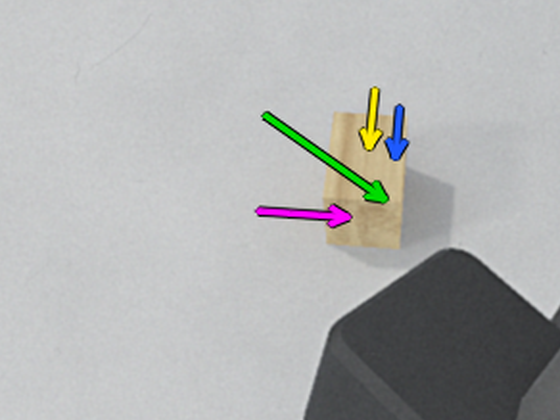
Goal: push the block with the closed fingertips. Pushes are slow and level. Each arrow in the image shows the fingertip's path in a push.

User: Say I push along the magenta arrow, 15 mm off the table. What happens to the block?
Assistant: It slides, and turns counterclockwise by about 50° (seen from above).
